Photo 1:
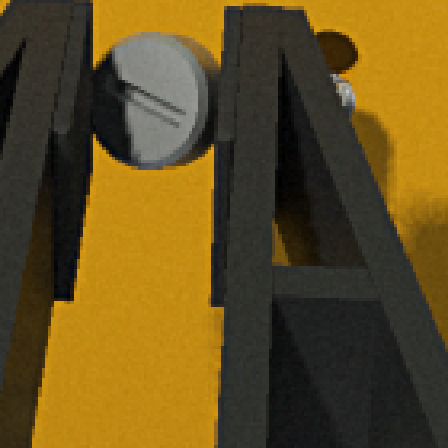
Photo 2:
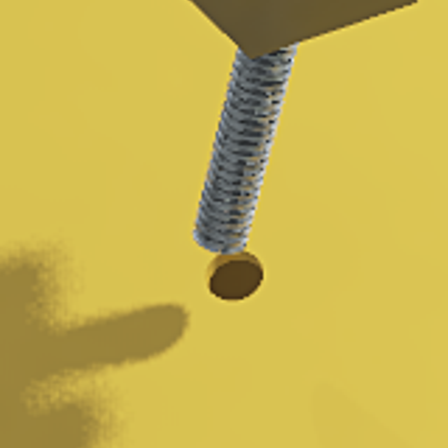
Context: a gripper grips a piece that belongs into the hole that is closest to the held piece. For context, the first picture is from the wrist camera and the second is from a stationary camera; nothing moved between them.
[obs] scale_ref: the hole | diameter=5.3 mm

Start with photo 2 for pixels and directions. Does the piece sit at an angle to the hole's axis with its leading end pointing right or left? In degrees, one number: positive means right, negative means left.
-26

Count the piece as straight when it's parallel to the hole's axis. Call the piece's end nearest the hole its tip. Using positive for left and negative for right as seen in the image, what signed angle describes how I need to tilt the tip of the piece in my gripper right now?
-26°

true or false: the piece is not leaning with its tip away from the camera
true

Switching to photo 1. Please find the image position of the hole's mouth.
(329, 57)

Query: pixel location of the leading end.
(330, 102)

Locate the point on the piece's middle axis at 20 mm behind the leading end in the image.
(232, 101)

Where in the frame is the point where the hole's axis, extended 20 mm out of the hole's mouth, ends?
(312, 173)

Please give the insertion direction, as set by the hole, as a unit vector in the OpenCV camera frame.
[0.07, -0.35, 0.93]

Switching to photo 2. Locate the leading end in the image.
(218, 240)

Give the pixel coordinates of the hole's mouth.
(234, 275)

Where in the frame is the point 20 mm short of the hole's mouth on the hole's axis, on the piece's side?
(196, 160)

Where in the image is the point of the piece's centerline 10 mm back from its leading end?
(242, 146)

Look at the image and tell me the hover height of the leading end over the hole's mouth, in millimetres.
8

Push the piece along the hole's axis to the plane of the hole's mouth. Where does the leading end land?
(232, 281)

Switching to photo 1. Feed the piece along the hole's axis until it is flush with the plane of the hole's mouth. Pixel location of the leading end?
(335, 61)

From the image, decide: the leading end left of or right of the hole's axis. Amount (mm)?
1 mm right
